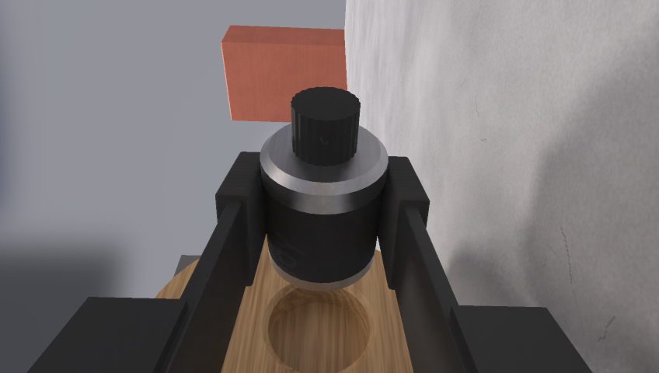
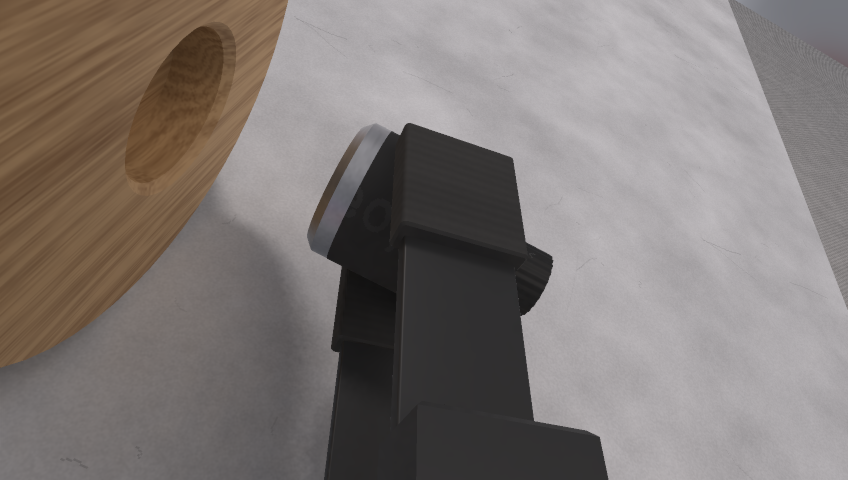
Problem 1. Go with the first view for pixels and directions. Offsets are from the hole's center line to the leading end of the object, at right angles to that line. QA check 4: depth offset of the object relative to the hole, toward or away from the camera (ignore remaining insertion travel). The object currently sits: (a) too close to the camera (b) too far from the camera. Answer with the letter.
b
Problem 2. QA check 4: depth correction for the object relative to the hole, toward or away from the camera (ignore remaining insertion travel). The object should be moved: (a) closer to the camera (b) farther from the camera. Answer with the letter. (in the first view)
a
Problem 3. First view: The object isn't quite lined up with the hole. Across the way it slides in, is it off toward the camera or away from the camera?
away
